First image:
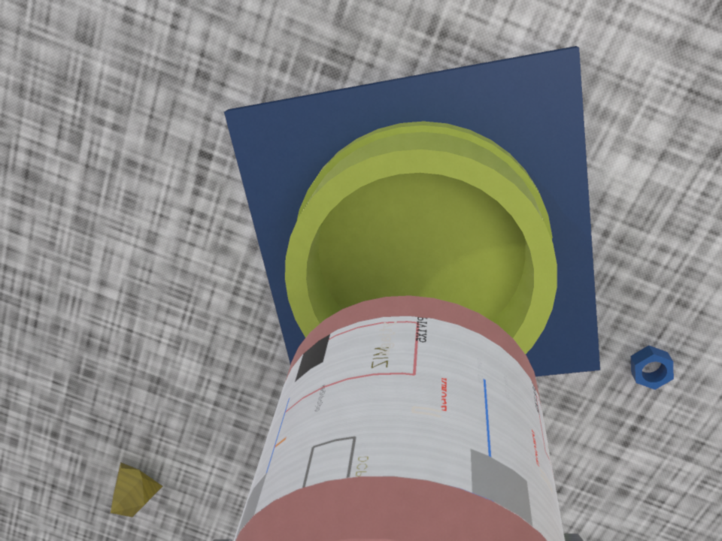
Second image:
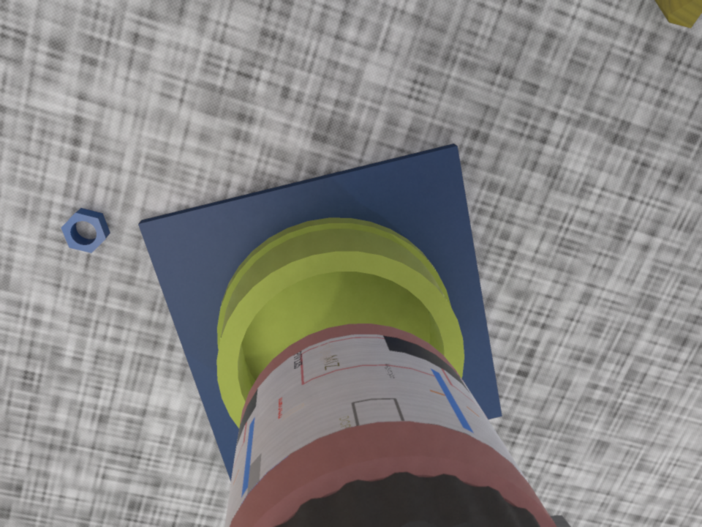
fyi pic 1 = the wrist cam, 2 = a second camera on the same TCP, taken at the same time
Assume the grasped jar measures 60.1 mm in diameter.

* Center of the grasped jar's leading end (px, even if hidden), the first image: (410, 395)
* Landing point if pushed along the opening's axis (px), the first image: (417, 308)
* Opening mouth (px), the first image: (417, 283)
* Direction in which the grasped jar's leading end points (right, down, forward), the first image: [0.11, -0.50, 0.86]
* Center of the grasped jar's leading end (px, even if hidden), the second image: (357, 431)
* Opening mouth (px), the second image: (342, 368)
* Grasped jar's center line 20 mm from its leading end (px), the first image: (406, 456)

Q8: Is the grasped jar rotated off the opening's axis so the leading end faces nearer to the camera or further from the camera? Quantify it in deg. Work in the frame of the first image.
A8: 7 degrees nearer

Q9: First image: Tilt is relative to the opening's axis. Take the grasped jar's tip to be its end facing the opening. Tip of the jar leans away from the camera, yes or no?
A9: No

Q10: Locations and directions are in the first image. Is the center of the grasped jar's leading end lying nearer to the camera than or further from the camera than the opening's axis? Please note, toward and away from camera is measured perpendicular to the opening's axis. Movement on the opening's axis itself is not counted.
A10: Further

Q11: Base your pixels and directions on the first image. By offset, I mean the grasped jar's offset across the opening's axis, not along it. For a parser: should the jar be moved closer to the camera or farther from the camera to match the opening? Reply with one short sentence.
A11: It should be moved closer to the camera.
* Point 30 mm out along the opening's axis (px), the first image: (414, 330)
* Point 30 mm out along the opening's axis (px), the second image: (351, 419)
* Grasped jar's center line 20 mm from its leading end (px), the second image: (366, 473)
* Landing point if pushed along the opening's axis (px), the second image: (341, 345)
